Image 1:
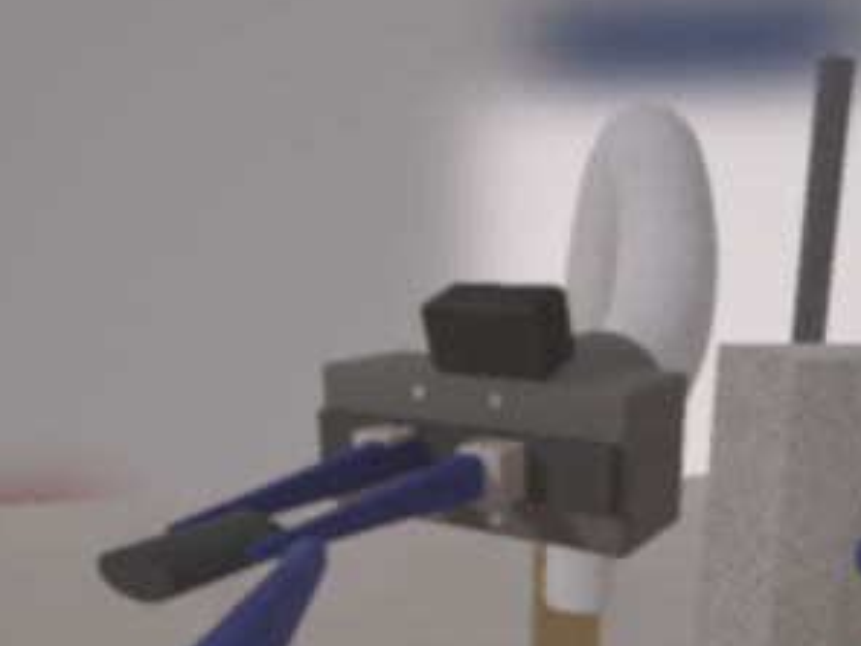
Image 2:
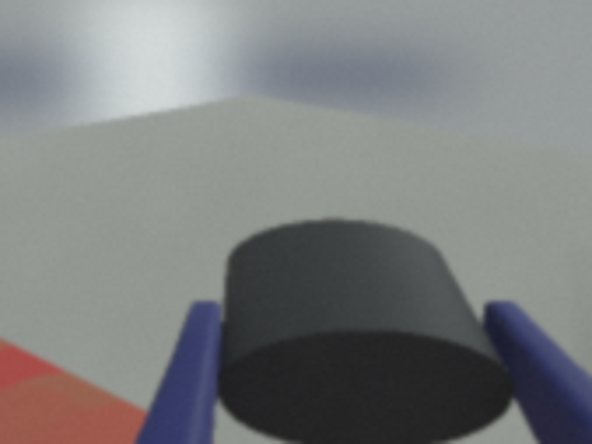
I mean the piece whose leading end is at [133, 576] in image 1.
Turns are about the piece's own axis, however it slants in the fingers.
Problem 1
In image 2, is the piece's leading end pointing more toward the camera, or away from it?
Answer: Away
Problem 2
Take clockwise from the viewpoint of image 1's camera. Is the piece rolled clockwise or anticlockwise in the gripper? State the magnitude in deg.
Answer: Anticlockwise, 1°
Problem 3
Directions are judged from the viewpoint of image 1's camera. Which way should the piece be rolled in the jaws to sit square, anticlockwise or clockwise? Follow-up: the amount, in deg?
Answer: Clockwise, 1°
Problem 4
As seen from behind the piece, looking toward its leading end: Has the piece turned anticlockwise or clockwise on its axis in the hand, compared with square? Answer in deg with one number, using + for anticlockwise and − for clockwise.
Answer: -1
